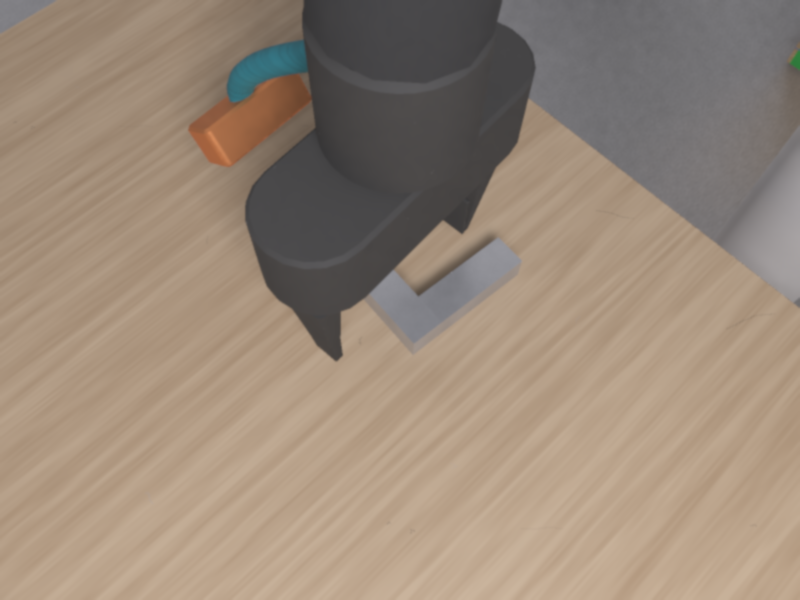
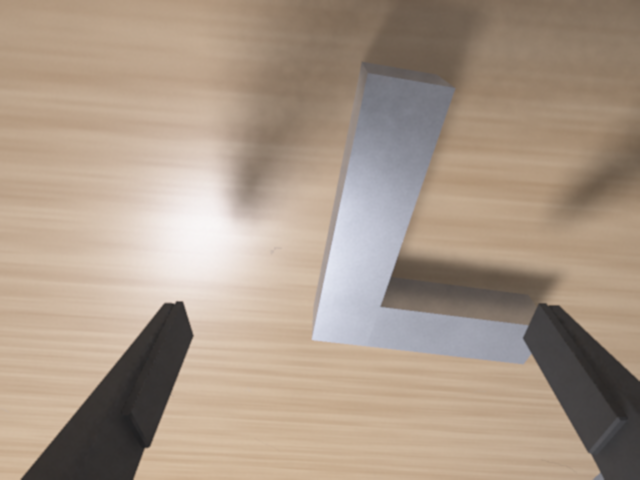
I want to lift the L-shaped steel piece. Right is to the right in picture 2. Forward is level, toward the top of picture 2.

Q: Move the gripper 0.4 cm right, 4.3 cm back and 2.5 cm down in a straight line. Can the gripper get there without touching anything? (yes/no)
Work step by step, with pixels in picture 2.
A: Path of the gripper's tip: (357, 319) to (357, 345)
Height above the table: 3.5 cm to 1.1 cm
After 3.3 cm, a finger hits the L-shaped steel piece at (503, 326).
Answer: no
